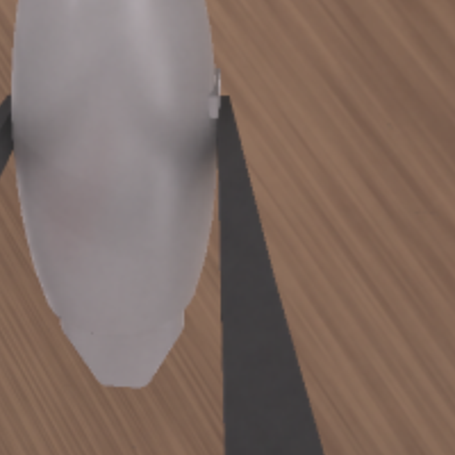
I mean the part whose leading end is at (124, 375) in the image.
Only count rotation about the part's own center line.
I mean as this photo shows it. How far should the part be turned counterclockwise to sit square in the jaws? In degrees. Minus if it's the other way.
3
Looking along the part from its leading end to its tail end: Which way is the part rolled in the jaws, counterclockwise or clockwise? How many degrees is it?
3 degrees counterclockwise
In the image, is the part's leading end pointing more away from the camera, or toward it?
Away
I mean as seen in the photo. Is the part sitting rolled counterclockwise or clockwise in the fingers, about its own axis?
Clockwise
